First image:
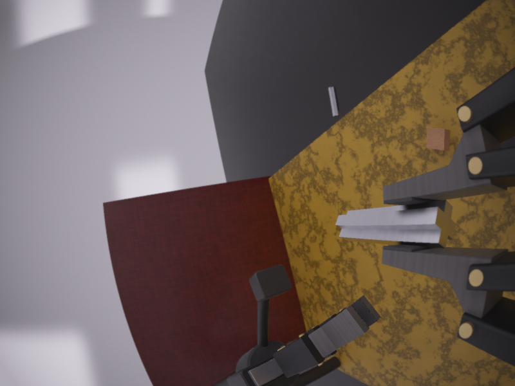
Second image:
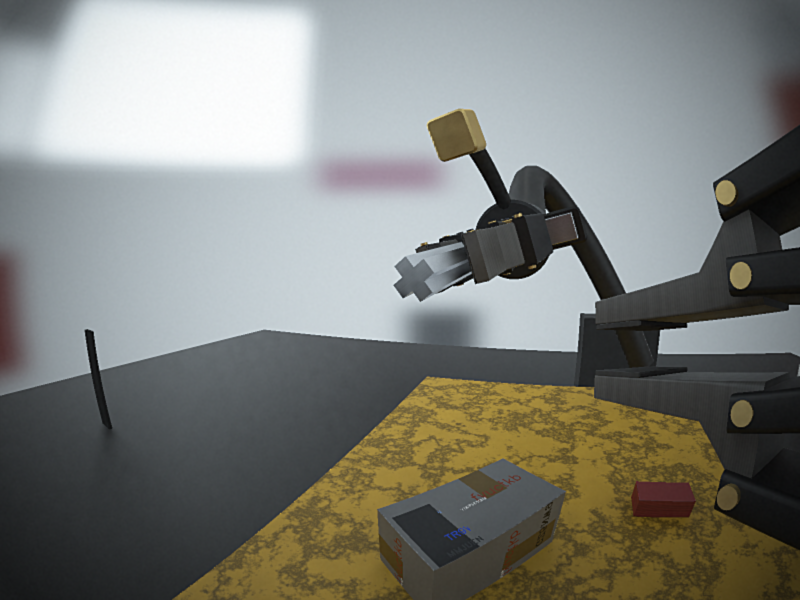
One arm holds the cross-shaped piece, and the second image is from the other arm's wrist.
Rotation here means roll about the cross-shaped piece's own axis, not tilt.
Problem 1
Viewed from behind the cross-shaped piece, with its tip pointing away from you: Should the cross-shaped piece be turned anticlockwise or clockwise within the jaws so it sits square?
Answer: anticlockwise
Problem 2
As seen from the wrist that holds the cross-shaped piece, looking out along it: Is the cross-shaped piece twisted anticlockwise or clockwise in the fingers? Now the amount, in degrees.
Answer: clockwise, 22°
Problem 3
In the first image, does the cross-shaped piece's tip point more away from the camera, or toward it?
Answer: away
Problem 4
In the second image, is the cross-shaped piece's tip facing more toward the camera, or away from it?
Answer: toward
